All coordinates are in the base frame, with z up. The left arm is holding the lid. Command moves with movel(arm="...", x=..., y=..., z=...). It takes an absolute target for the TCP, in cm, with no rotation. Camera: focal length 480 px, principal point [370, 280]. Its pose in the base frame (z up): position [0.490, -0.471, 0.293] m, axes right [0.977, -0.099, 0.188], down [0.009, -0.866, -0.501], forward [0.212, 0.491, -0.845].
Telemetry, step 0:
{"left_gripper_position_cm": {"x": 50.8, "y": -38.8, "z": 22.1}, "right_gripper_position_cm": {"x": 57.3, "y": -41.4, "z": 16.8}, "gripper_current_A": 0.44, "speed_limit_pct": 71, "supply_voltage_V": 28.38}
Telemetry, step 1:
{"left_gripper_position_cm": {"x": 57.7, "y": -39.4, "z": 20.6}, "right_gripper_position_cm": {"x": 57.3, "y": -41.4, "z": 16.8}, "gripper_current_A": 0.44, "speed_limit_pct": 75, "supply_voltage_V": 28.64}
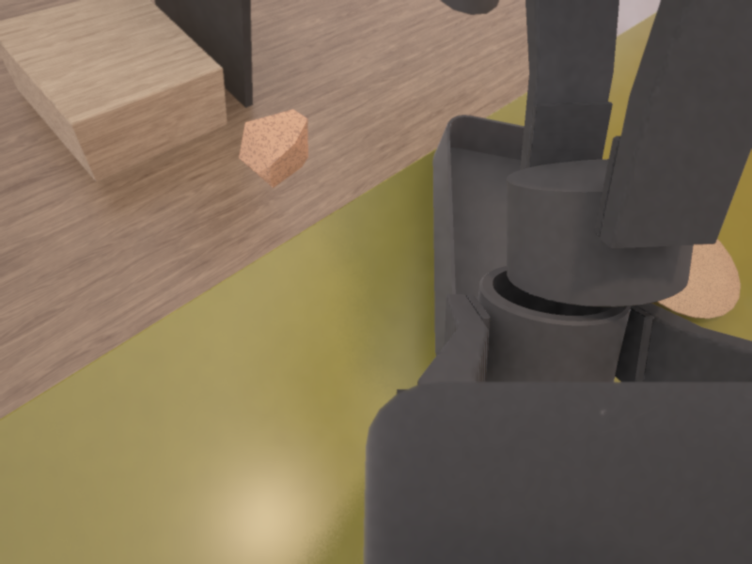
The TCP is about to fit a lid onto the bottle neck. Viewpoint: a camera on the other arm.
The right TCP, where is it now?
{"x": 57.3, "y": -41.4, "z": 16.8}
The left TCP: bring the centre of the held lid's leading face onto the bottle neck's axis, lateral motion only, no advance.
movel(arm="left", x=56.7, y=-39.3, z=20.4)
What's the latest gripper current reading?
0.44 A
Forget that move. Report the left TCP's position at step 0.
{"x": 50.8, "y": -38.8, "z": 22.1}
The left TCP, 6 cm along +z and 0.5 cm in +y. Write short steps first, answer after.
Now at {"x": 57.7, "y": -39.4, "z": 20.6}
Move by {"x": 0.0, "y": 0.5, "z": 6.0}
x: 57.7 + 0.0 = 57.7
y: -39.4 + 0.5 = -38.9
z: 20.6 + 6.0 = 26.6
Answer: movel(arm="left", x=57.7, y=-38.9, z=26.6)
